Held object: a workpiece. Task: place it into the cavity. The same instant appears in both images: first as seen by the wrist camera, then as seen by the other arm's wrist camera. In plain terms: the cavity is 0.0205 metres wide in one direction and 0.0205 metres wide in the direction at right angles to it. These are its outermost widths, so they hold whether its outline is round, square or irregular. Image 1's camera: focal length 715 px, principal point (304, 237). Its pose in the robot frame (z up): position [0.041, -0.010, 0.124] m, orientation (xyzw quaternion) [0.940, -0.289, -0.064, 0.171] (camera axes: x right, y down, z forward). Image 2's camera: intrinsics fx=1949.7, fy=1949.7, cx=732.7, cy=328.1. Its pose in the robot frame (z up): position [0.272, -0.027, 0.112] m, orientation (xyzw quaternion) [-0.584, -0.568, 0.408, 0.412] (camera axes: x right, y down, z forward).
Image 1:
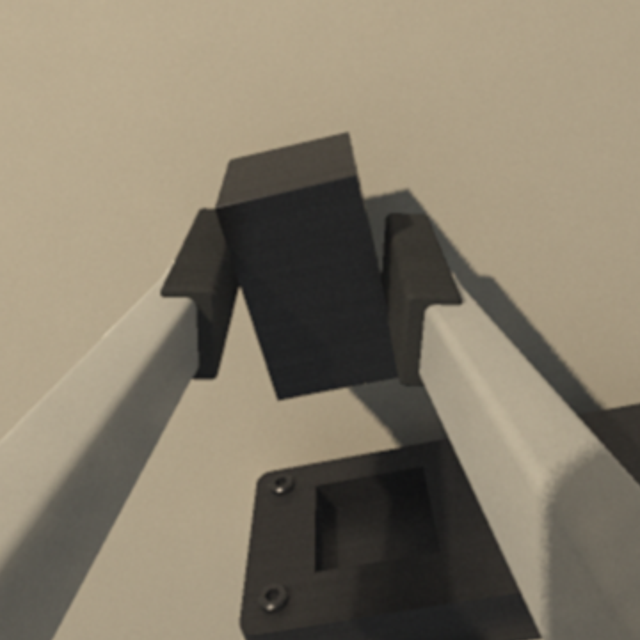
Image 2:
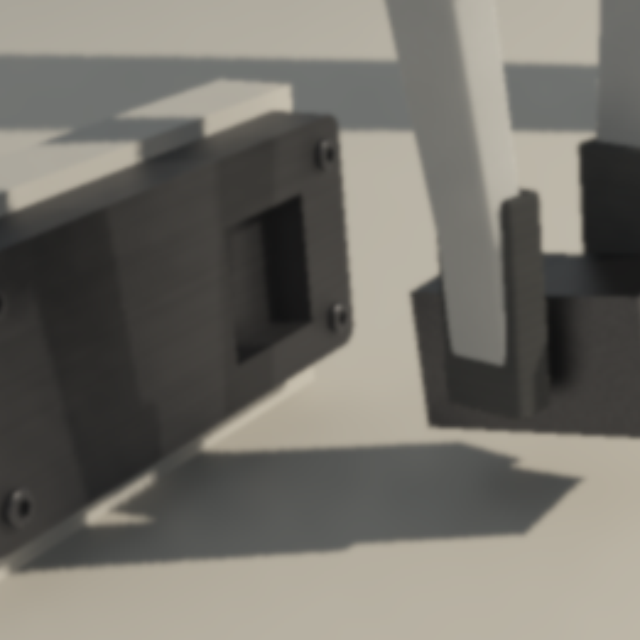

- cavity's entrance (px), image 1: (372, 515)
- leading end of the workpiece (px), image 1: (337, 353)
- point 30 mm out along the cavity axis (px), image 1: (334, 369)
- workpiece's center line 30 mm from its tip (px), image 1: (293, 190)
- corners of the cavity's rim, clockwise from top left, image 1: (315, 485), (423, 466), (440, 551), (314, 572)
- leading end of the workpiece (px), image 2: (451, 337)
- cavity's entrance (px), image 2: (270, 277)
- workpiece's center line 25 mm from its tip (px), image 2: (613, 343)
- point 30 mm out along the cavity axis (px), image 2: (454, 297)
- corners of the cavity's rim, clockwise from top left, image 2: (224, 228), (301, 192), (312, 322), (237, 366)
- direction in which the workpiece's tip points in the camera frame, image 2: [-0.94, -0.03, 0.34]
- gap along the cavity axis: 29.4 mm
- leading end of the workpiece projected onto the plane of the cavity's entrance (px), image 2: (271, 317)
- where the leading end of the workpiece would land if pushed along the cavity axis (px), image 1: (373, 491)
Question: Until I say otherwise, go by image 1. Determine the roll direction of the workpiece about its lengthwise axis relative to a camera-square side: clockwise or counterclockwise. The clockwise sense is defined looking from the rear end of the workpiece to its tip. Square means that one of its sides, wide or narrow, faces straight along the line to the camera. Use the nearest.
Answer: clockwise
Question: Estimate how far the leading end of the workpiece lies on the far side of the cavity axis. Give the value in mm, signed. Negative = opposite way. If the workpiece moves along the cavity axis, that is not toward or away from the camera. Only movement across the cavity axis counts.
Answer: 5.9
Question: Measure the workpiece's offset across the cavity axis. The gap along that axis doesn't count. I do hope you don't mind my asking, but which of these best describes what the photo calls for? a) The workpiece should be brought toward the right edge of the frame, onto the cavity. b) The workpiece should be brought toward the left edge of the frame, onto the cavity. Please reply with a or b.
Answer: b
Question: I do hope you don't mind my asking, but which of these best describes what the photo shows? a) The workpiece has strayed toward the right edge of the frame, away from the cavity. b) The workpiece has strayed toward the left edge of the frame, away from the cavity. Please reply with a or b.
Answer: a
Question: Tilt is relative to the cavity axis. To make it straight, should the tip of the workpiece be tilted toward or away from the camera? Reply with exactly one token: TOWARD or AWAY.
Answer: TOWARD
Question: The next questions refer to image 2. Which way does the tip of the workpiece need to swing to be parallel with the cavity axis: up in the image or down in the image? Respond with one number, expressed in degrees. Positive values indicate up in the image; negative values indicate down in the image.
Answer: 4
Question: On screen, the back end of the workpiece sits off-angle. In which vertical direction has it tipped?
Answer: Up
